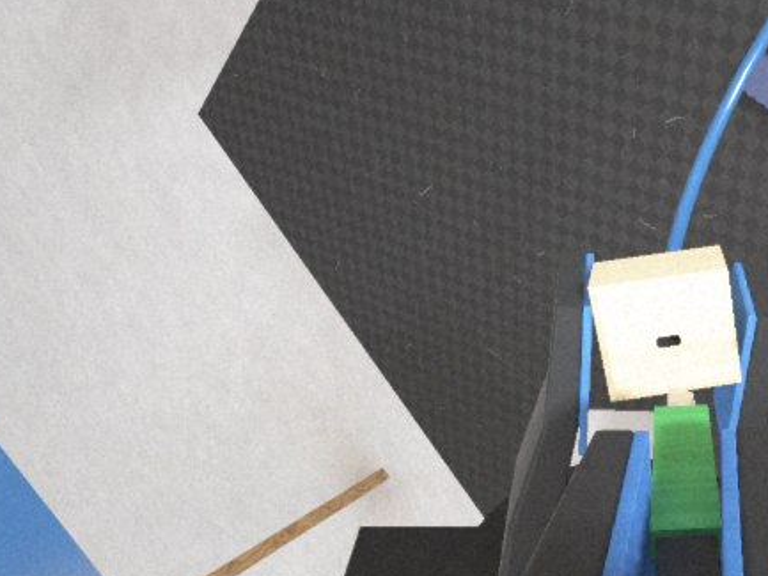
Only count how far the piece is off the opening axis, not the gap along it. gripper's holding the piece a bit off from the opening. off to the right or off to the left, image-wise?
to the right
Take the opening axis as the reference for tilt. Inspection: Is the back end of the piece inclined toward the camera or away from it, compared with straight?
The back end is inclined 2.4° toward the camera.
